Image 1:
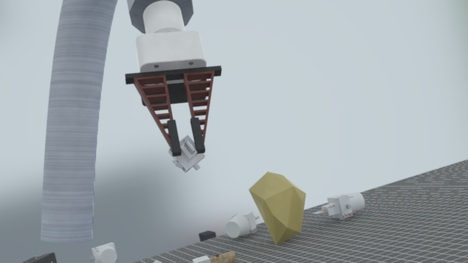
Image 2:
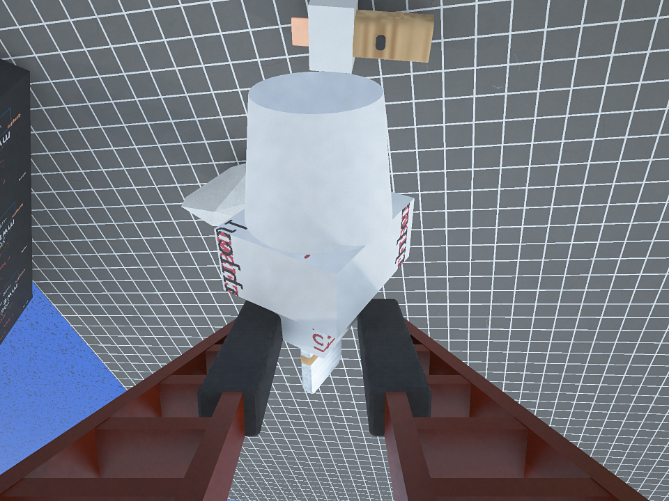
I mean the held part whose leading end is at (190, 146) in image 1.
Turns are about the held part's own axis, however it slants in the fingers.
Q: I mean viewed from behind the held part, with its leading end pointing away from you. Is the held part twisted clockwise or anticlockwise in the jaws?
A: clockwise
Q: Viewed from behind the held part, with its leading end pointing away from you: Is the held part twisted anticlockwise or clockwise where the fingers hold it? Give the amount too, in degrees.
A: clockwise, 32°
